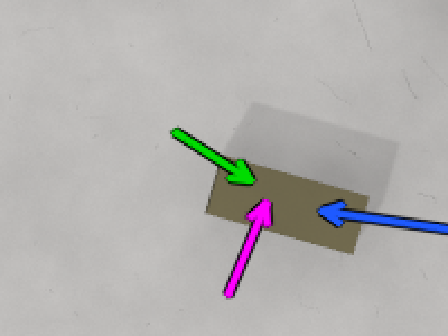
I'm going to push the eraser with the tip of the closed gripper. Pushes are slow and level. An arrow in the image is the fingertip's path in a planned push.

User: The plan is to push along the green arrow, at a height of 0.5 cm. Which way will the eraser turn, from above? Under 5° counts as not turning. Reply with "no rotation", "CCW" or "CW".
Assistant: no rotation
